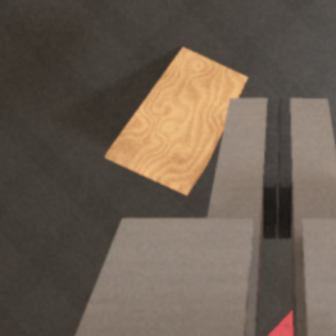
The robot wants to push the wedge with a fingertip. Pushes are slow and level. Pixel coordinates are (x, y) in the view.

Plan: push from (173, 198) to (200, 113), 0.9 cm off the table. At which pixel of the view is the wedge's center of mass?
(182, 124)

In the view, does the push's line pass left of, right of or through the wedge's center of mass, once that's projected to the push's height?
Right of it

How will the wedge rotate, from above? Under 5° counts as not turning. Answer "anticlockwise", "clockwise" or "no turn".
anticlockwise
